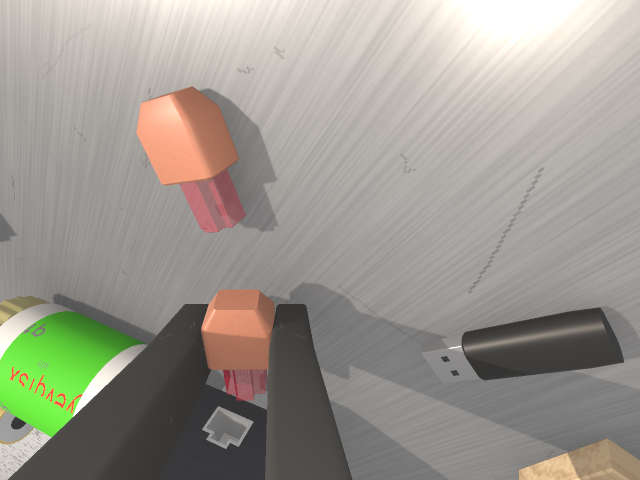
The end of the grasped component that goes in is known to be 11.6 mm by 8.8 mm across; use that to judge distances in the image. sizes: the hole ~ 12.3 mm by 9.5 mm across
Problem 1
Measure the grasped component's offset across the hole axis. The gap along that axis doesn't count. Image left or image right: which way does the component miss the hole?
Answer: Image right
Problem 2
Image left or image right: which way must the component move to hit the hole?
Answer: Image left
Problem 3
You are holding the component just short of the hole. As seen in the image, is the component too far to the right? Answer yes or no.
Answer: Yes
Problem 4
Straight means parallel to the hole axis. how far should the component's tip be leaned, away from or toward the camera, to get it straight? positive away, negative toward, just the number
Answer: +2°
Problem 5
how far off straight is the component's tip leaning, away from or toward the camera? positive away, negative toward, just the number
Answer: -2°
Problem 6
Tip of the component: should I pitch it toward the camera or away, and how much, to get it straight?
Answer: Away, 2°
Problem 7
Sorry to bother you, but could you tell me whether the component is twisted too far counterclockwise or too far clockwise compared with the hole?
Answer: Counterclockwise
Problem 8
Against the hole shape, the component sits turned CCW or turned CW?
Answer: CCW
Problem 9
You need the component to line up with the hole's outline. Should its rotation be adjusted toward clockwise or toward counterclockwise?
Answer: It should be adjusted toward clockwise.
